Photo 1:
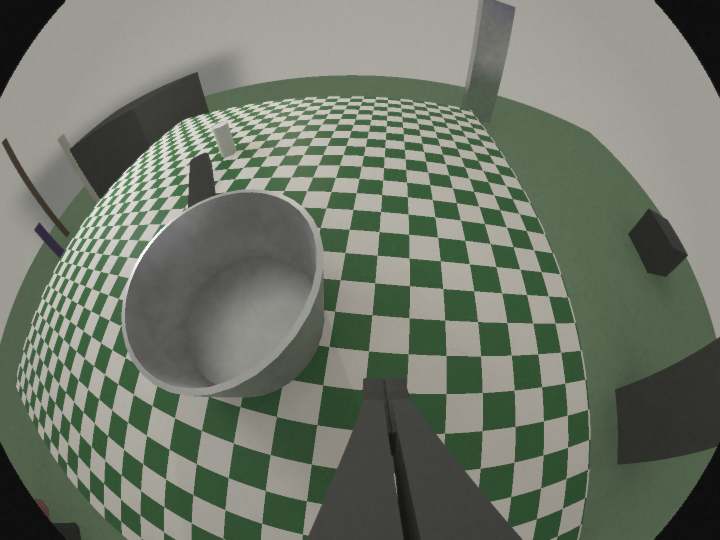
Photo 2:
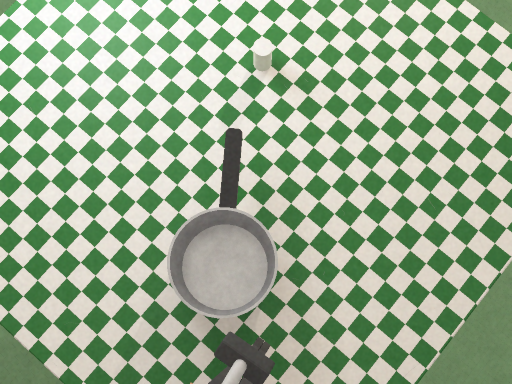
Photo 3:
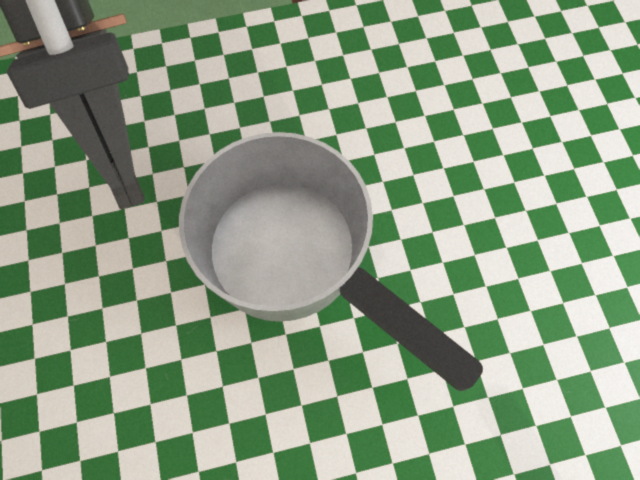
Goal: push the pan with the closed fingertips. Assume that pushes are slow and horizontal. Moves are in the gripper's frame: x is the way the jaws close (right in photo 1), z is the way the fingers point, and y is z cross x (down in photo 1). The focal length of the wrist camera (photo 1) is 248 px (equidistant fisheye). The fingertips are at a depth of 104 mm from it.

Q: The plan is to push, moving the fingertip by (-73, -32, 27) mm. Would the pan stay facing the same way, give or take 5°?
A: Yes.

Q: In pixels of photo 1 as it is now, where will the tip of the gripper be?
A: (249, 303)

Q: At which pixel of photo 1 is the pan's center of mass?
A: (231, 296)
